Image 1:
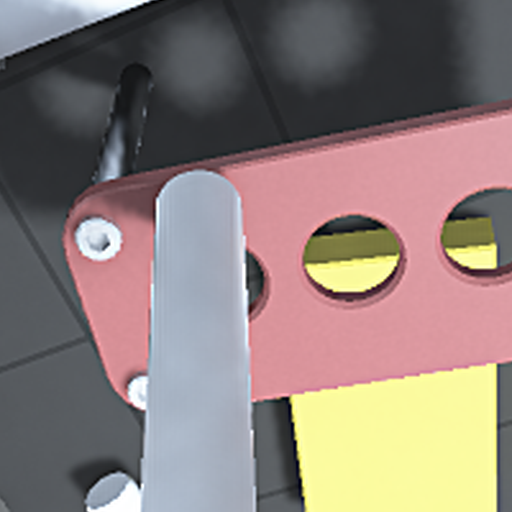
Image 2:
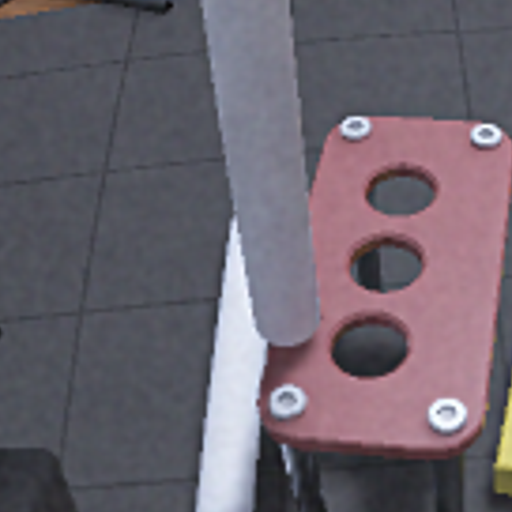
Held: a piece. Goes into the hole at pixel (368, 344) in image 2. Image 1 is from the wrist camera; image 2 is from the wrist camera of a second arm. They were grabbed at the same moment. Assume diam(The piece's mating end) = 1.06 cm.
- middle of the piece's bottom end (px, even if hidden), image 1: (199,207)
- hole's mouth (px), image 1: (217,286)
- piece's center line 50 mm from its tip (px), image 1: (198,467)
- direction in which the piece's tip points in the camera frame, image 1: [0.01, -0.70, 0.71]
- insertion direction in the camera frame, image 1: [0.08, -0.71, 0.70]
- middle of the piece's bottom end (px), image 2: (288,323)
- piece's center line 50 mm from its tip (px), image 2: (252,56)
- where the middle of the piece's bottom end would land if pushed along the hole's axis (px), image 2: (290,334)
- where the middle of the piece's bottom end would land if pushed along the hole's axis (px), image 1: (200,196)

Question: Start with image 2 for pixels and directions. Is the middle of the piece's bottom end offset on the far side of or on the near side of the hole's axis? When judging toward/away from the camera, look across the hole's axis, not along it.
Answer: far side

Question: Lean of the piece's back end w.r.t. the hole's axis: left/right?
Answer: right

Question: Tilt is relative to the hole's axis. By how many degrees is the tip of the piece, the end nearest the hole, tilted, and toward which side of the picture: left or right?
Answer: 2° to the left

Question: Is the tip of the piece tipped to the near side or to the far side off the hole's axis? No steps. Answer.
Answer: near side

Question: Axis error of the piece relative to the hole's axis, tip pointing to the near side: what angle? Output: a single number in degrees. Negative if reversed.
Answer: 3

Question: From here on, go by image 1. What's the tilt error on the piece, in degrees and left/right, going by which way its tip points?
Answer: 4° left

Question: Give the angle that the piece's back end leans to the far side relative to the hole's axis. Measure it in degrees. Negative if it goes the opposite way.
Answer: -1

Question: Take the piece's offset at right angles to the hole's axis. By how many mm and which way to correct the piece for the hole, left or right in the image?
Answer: 3.5 mm right

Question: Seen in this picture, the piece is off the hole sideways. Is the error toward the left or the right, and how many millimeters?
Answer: Toward the left, 3.5 mm
